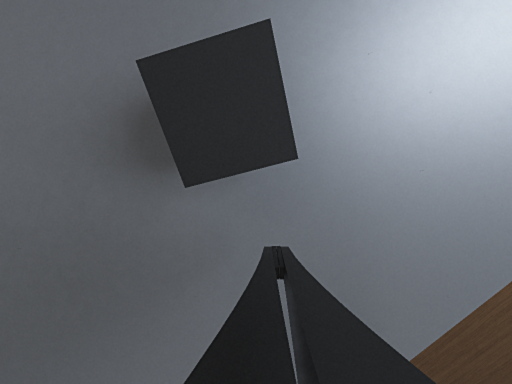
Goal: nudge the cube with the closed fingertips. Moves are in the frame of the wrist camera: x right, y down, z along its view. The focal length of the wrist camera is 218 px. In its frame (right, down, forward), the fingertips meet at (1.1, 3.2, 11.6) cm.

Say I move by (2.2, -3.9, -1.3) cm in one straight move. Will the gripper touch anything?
No.

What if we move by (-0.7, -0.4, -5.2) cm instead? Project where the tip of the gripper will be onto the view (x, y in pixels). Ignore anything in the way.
(269, 285)

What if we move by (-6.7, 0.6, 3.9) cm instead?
(176, 245)

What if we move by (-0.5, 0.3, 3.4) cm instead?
(264, 242)
